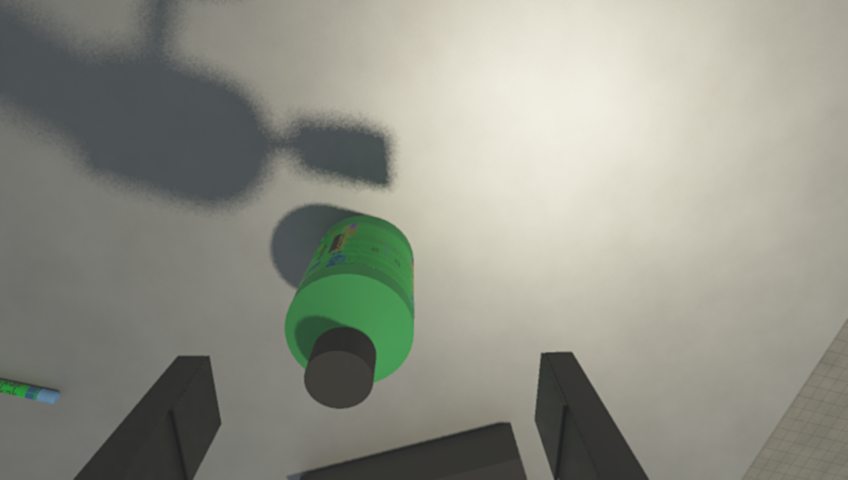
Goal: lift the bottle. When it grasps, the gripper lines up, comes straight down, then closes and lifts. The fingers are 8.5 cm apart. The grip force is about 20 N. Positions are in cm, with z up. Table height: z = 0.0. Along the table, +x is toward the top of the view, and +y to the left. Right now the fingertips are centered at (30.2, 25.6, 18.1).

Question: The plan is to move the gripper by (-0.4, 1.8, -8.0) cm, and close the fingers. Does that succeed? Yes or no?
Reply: No

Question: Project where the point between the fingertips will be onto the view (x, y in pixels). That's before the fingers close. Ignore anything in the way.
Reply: (348, 274)

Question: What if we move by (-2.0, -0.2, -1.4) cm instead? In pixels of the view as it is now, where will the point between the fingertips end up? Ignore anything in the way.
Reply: (388, 413)

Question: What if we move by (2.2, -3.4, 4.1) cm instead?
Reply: (555, 429)

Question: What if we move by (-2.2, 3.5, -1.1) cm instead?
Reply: (266, 426)

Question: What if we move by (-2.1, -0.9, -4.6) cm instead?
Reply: (412, 356)
